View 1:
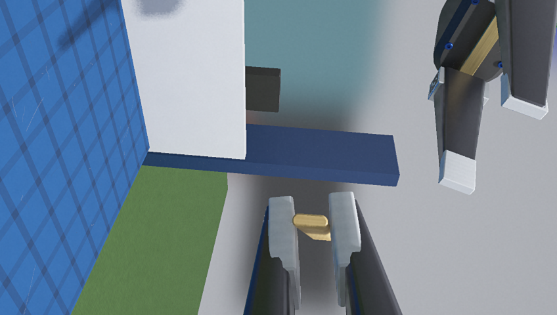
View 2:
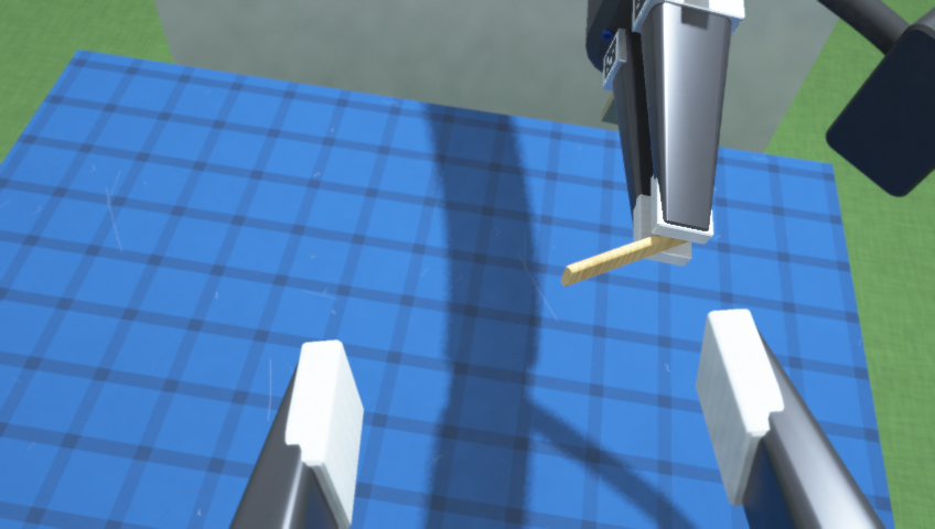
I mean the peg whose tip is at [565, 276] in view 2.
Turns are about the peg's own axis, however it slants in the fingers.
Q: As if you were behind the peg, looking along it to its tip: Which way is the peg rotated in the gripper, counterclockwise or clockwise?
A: clockwise
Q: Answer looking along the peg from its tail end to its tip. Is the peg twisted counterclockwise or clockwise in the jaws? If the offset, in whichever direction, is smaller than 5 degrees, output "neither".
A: clockwise
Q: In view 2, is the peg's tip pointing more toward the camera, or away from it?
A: toward
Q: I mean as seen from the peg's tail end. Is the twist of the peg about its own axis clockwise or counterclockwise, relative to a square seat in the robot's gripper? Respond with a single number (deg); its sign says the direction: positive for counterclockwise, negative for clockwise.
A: -9
